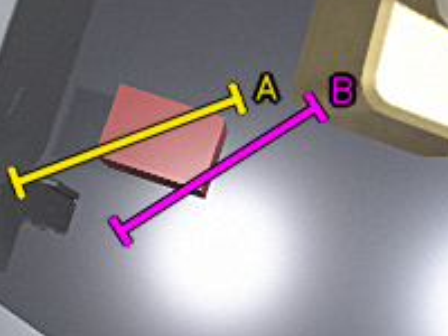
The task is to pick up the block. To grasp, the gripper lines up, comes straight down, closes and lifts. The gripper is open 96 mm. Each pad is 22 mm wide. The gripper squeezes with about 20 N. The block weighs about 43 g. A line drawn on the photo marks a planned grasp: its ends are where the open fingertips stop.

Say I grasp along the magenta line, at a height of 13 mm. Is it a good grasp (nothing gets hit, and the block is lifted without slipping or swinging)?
No.
